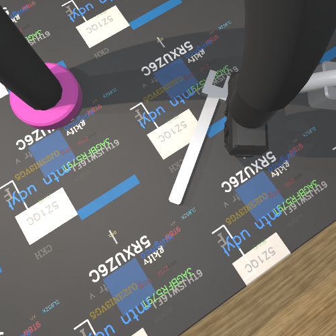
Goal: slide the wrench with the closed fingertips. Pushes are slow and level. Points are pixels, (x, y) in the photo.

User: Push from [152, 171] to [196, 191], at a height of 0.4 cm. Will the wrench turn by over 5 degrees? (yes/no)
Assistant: yes
